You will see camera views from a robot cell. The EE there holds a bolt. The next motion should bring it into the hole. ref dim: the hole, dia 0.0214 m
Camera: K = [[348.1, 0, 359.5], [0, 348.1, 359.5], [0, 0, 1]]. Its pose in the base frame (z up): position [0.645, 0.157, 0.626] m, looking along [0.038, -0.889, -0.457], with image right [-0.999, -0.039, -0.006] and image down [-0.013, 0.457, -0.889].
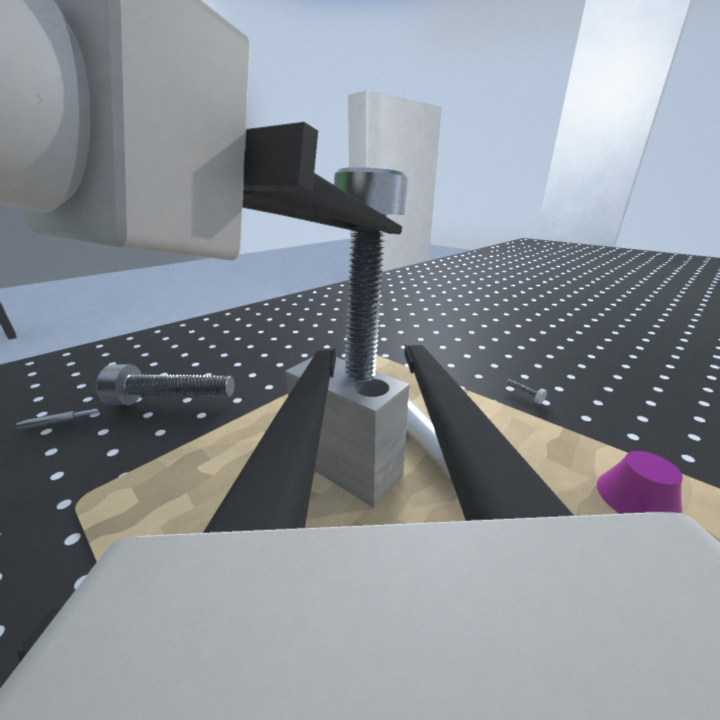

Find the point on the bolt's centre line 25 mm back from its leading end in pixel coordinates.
x=361, y=339
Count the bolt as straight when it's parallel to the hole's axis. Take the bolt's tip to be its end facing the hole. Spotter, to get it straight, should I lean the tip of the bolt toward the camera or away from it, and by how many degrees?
Away from the camera, 4°
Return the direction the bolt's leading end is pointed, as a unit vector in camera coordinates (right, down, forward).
[-0.05, 0.92, 0.39]
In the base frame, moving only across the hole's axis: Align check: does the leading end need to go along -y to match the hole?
No
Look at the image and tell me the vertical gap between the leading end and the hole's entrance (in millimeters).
1
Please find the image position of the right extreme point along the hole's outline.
x=389, y=387
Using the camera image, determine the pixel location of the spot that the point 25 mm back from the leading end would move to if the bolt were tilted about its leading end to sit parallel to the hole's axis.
x=359, y=340
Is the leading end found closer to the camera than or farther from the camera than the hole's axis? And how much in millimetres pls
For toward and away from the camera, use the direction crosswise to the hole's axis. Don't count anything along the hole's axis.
12 mm farther
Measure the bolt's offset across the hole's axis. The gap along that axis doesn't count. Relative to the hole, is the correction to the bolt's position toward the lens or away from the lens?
Toward the lens
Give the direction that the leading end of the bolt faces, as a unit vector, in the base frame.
[0.06, 0.08, -1.00]
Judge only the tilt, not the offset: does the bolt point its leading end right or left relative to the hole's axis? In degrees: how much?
3° left
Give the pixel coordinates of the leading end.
x=359, y=376
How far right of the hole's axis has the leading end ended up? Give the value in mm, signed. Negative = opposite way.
-8
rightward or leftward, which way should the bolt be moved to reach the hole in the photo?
rightward
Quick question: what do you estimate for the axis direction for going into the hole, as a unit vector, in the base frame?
[0.00, 0.00, -1.00]
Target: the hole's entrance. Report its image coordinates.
x=372, y=387
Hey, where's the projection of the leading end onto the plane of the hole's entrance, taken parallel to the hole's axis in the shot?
x=359, y=377
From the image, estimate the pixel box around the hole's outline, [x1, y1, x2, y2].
[354, 378, 389, 397]
